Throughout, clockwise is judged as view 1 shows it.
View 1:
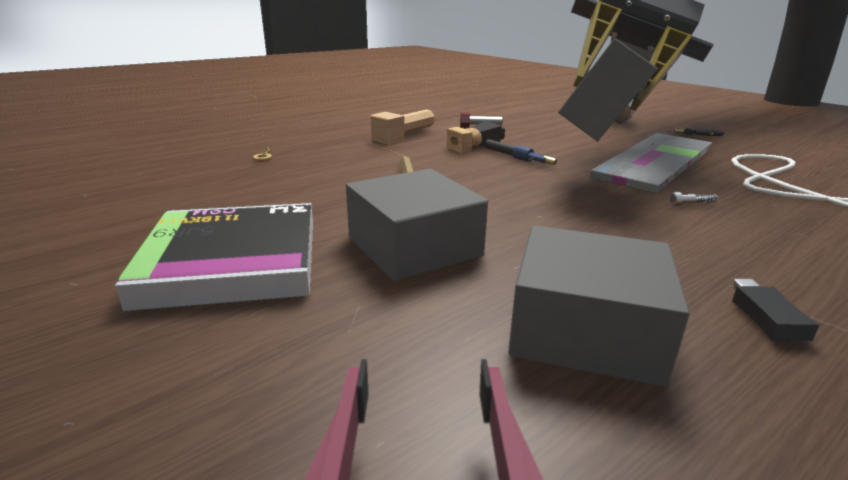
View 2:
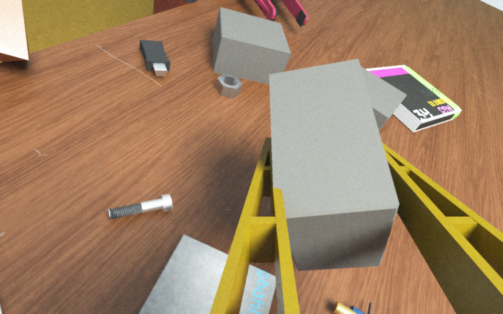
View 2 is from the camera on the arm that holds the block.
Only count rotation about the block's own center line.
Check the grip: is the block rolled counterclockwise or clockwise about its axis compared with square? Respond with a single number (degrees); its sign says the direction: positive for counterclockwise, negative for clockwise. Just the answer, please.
-13

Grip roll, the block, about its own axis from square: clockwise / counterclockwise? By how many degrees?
Clockwise, 13°
